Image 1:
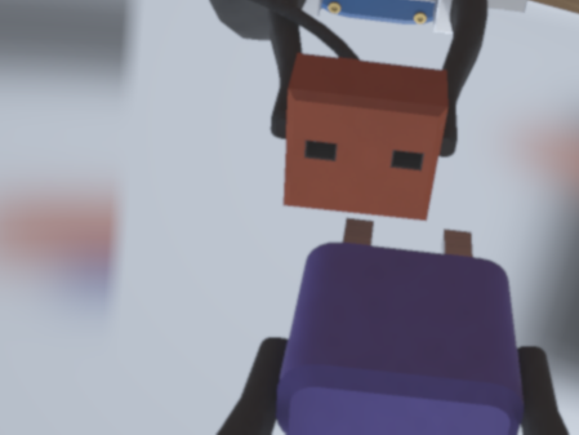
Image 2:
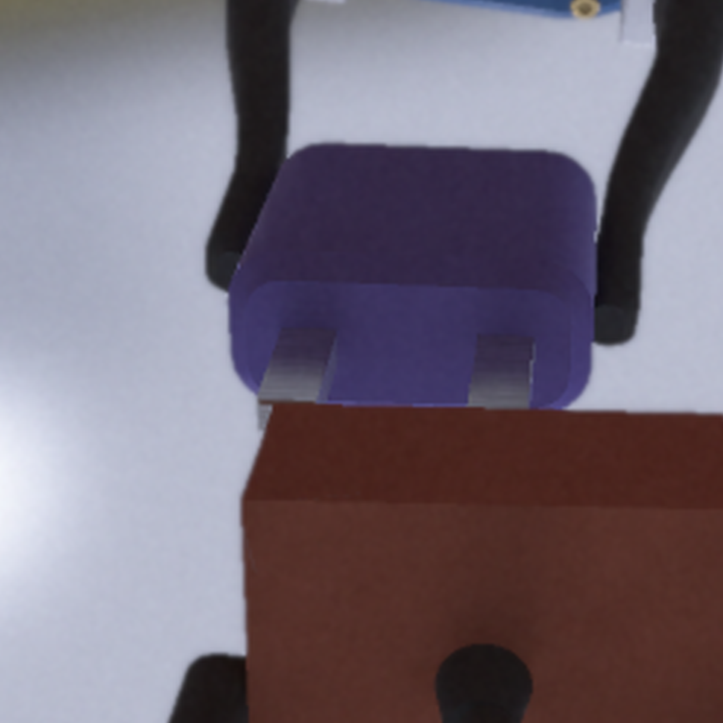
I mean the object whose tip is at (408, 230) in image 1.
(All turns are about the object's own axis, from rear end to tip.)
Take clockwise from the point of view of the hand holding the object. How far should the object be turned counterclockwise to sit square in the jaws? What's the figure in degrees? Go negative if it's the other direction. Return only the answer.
+6
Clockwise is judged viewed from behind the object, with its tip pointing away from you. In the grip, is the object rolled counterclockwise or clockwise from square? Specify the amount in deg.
Clockwise, 6°
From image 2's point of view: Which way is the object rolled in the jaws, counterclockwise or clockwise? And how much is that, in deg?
Counterclockwise, 6°
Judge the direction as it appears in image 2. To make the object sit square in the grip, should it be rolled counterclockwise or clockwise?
Clockwise
